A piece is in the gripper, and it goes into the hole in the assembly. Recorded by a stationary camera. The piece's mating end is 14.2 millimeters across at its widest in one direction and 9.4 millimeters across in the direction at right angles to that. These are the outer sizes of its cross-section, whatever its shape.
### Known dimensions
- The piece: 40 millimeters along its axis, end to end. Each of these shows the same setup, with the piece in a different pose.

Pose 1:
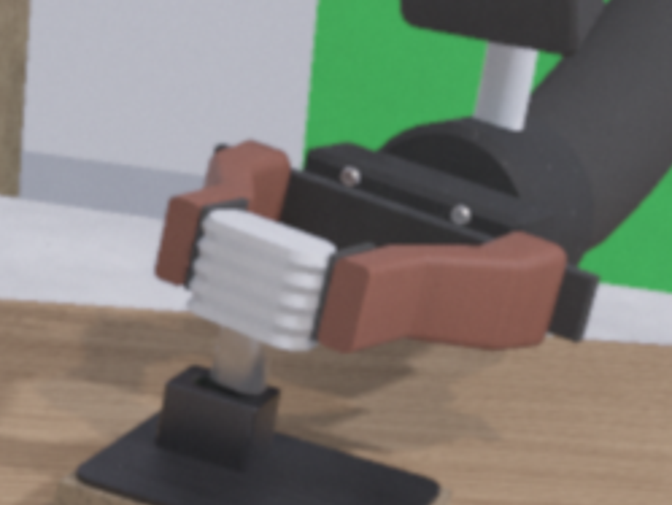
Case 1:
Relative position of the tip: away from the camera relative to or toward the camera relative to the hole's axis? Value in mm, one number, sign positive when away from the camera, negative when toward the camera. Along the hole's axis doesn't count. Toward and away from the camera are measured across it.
-0.9
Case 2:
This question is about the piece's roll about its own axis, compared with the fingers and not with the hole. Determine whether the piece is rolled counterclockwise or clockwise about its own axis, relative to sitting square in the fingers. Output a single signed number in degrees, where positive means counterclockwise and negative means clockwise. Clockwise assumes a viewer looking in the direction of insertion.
0.0
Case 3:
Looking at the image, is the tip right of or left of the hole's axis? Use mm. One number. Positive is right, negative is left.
3.1
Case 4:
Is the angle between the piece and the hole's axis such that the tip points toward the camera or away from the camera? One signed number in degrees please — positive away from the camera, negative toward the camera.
0.4
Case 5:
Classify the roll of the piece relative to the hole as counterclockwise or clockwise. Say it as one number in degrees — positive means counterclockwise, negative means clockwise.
-11.3
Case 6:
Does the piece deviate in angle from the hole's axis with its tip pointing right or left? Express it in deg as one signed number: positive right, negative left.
-2.5
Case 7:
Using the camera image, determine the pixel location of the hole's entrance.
(224, 385)

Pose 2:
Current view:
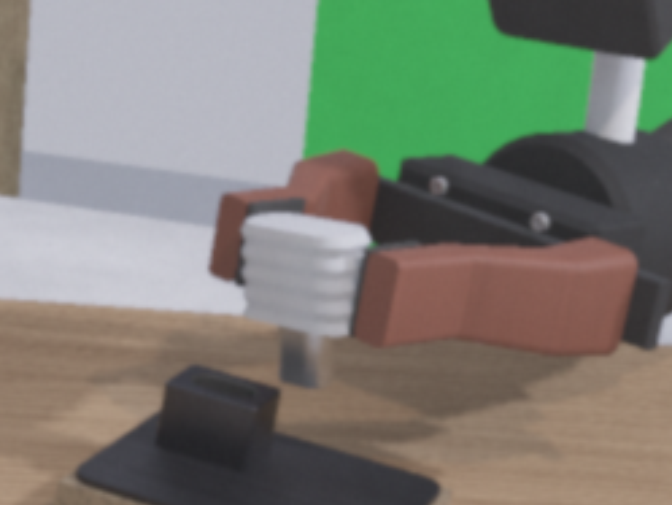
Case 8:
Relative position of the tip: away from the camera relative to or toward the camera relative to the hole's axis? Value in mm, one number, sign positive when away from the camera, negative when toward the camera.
3.9
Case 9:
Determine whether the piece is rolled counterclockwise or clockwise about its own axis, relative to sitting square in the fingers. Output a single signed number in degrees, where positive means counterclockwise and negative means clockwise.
0.4
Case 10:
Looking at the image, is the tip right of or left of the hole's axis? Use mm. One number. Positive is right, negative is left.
19.7
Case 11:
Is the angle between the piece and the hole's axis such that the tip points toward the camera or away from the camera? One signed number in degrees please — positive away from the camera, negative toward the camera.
-1.7
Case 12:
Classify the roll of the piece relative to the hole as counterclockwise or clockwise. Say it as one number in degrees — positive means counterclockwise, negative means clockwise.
-23.4
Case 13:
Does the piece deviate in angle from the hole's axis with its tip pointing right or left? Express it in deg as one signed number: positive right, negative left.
10.6
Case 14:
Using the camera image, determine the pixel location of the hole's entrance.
(224, 385)

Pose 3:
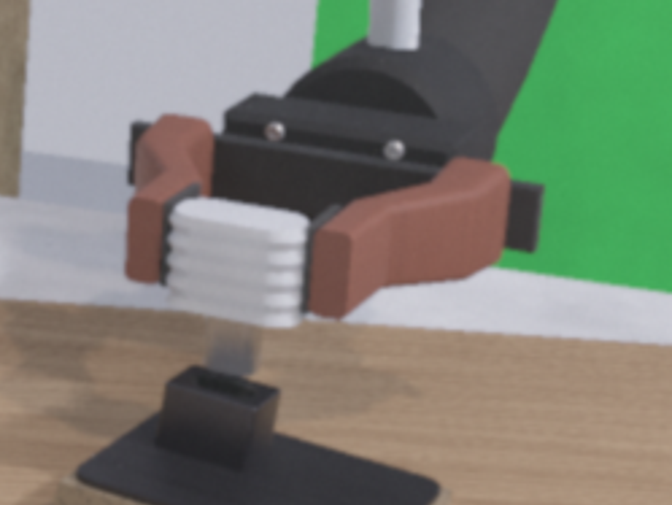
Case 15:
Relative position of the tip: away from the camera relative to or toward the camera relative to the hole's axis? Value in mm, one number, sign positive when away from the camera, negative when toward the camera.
1.3
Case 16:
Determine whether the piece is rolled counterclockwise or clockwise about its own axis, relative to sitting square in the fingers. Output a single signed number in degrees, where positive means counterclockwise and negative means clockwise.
0.0
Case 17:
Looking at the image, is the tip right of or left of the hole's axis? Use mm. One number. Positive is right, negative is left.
1.0
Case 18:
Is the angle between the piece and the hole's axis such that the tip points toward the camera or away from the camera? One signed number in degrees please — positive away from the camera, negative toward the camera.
3.8
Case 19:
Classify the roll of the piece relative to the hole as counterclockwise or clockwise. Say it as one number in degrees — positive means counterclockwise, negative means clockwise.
0.0
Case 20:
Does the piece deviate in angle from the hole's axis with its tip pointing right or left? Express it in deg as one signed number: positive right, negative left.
6.0
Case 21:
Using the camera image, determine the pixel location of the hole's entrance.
(224, 385)

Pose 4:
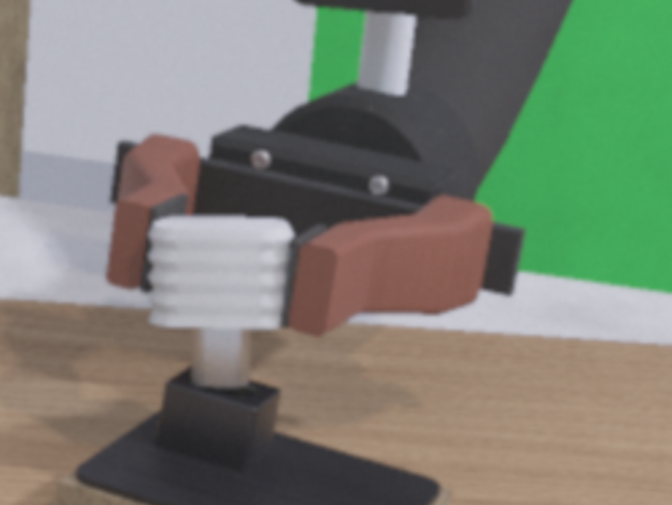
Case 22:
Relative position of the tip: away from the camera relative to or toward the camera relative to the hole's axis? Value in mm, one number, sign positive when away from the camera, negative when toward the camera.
-2.3
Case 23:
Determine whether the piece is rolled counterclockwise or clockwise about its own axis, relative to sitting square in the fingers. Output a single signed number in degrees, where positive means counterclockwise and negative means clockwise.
17.0
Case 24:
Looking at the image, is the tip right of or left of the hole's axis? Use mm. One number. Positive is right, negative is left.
-1.0
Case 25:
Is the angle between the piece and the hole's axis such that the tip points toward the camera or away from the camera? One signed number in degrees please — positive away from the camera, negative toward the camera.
-3.5
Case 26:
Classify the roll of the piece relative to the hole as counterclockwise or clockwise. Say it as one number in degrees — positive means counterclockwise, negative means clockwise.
17.1
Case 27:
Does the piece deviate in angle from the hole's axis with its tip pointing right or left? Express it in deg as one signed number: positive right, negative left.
9.7
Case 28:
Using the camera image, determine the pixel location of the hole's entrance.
(224, 385)

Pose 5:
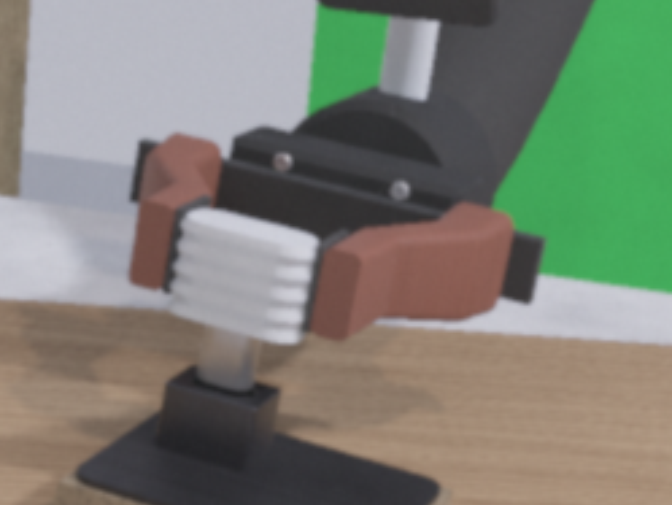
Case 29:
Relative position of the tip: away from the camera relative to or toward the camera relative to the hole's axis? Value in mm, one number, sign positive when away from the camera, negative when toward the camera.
0.0
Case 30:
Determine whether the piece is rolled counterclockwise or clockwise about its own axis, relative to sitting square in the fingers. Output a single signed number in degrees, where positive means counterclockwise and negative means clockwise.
0.0
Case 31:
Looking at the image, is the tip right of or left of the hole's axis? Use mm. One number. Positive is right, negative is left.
0.0
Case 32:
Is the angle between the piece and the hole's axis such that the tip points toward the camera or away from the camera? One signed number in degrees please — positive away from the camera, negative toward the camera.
0.0
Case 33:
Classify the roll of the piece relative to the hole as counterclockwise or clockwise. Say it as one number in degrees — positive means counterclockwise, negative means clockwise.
0.0
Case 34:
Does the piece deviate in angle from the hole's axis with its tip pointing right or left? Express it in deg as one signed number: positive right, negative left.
0.0
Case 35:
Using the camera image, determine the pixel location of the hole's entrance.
(224, 385)

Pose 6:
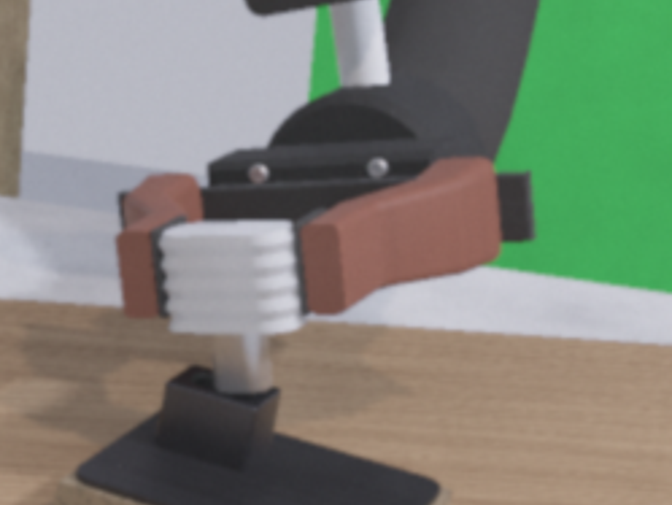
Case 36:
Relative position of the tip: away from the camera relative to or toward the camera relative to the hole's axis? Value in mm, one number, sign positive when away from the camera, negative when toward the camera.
-5.0
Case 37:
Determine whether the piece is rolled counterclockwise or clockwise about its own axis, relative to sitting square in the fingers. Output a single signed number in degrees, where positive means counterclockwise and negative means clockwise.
-6.0
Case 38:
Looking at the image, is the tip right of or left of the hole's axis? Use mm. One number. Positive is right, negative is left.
5.0
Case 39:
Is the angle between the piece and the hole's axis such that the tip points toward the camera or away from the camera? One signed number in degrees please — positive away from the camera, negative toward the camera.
-3.7
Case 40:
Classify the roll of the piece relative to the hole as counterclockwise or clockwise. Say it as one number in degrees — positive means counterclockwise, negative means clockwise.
-6.0
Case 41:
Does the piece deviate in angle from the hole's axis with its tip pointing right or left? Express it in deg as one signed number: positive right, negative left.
15.9
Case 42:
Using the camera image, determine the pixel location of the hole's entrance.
(224, 385)

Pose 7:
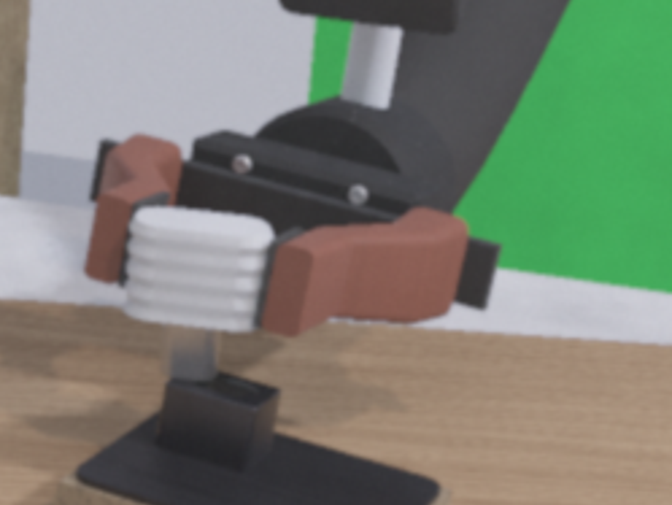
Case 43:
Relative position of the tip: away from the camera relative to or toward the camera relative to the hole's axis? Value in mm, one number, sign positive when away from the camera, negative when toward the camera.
2.2
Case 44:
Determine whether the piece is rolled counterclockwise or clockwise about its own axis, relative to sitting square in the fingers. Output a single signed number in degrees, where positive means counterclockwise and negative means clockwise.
16.7
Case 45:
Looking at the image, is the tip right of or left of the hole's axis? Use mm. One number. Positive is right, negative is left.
-9.3
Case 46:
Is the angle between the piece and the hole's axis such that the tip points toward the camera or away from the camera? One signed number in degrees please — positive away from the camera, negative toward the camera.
4.0
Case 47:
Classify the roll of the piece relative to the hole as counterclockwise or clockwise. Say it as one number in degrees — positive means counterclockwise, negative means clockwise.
16.5
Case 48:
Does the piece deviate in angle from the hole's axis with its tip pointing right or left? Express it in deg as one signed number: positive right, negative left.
4.0
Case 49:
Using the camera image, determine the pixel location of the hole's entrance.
(224, 385)
